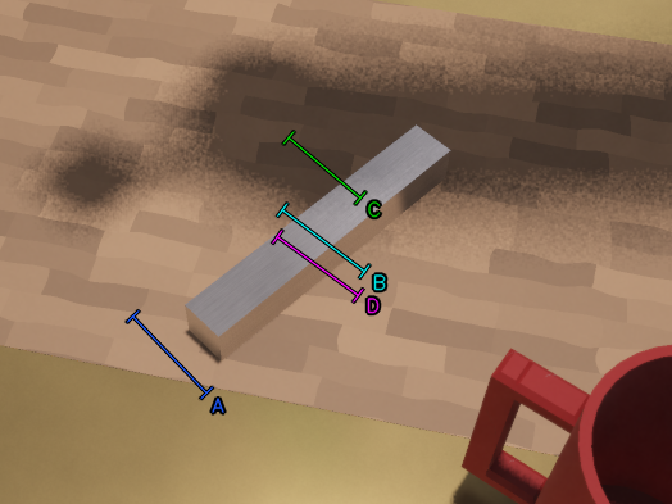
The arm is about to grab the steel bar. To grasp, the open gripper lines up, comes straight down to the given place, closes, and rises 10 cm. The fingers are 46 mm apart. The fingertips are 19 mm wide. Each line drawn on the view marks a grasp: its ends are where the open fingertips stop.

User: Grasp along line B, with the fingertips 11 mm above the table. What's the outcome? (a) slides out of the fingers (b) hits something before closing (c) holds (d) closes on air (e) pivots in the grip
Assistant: c
